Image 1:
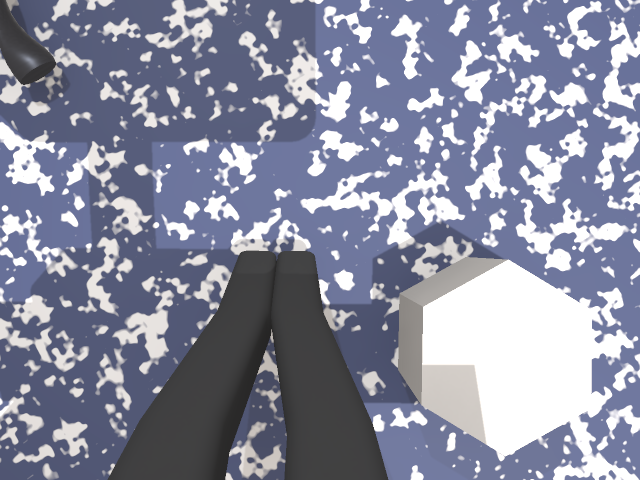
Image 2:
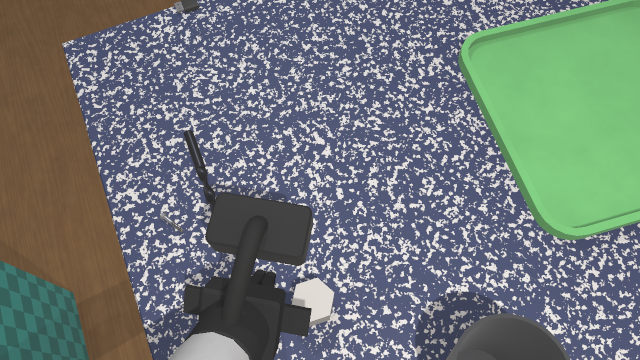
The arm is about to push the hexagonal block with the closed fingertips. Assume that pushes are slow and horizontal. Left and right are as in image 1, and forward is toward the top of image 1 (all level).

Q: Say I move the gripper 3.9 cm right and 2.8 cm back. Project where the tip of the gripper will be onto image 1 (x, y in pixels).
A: (429, 378)

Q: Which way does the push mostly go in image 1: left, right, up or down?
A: right

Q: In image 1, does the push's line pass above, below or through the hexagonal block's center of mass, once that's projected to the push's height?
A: Below it

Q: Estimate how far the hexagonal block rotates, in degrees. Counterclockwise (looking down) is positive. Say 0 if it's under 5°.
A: 37
